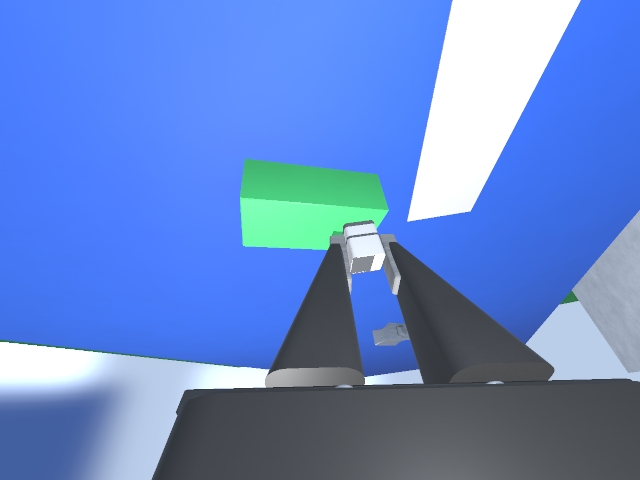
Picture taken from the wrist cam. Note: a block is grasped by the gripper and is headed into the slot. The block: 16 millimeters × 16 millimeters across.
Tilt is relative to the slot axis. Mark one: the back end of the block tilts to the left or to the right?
right
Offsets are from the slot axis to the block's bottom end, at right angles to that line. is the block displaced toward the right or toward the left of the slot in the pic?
toward the right
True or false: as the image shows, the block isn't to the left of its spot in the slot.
True
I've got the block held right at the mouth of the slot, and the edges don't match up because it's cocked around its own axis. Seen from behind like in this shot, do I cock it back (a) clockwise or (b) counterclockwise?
a
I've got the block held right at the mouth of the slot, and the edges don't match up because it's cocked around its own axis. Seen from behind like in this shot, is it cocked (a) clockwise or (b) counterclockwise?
b
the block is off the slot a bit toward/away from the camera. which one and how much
toward, 15.2 mm
